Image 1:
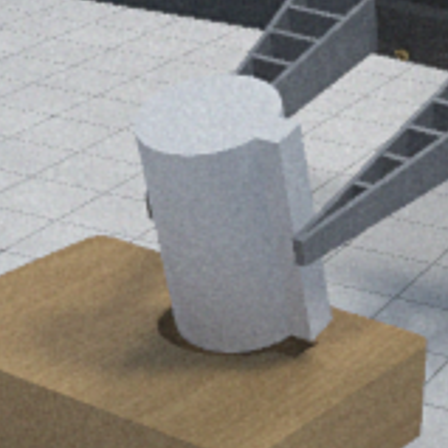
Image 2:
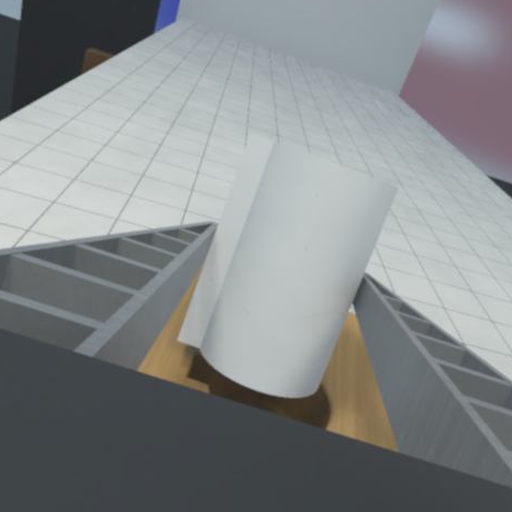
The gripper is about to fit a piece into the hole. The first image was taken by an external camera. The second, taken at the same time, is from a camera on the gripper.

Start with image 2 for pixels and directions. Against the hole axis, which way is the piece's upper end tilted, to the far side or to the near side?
far side
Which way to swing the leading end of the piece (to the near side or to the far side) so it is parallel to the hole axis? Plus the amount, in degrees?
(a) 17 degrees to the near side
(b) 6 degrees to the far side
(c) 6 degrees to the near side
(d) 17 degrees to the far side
d
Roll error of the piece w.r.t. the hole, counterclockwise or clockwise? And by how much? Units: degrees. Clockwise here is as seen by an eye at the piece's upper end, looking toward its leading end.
1 degree counterclockwise
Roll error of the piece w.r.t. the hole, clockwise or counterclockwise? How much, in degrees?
1 degree counterclockwise
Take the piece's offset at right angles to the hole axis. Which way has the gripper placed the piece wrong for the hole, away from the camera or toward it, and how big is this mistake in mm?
Away from the camera, 1.1 mm.
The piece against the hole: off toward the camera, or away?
away
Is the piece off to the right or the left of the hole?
It's off to the left.
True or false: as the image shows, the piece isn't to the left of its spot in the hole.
False
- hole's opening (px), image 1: (228, 324)
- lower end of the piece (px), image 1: (244, 306)
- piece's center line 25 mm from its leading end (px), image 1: (230, 233)
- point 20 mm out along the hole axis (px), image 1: (230, 257)
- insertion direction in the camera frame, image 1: [-0.05, 0.96, 0.28]
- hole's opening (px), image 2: (271, 391)
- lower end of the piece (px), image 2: (259, 361)
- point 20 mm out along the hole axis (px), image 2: (292, 342)
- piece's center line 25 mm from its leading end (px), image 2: (288, 287)
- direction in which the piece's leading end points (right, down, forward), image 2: [-0.35, 0.93, 0.14]
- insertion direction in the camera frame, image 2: [-0.32, 0.85, 0.42]
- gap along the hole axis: 7.8 mm
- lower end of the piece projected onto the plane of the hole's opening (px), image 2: (252, 380)
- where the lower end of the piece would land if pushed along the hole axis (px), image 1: (243, 332)
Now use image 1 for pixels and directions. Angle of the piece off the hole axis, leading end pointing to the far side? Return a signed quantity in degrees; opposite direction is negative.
14
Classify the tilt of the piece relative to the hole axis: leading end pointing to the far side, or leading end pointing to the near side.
far side
